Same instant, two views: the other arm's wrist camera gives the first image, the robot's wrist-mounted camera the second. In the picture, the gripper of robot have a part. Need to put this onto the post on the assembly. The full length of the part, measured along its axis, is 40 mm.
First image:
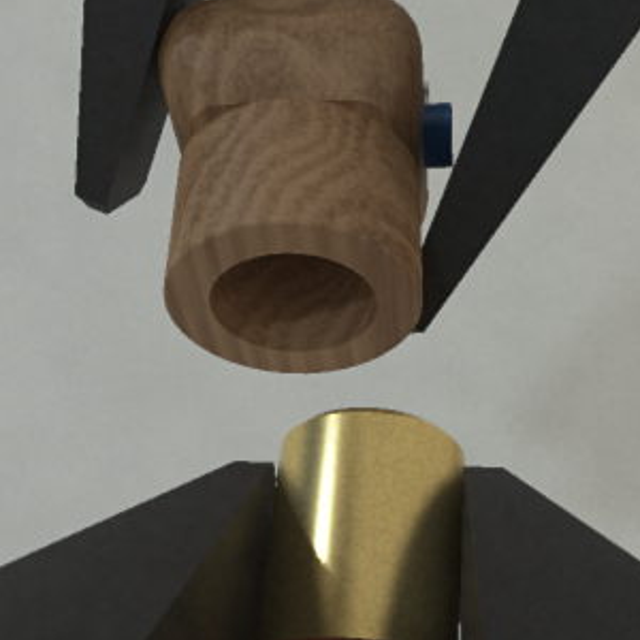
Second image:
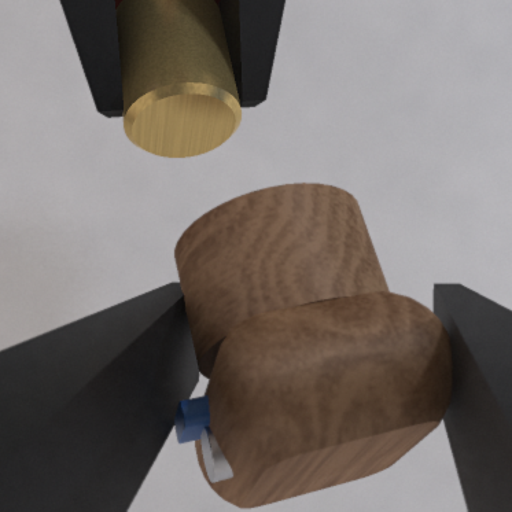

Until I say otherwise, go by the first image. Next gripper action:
Tilt the part's back end 3.7° right and 2.5° towards the camera, pivoting on its leading end. Move the part 11.4 mm right and 5.1 mm towards the camera. Then slide it straight on.
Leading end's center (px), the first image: [293, 305]
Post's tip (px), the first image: [373, 446]
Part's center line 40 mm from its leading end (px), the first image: [305, 83]
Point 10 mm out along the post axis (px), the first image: [379, 371]
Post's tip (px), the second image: [184, 127]
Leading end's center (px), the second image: [269, 234]
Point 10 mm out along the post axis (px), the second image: [192, 172]
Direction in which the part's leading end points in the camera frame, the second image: [-0.29, -0.83, 0.48]
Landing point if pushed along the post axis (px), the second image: [247, 136]
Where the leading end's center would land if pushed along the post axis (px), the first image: [273, 456]
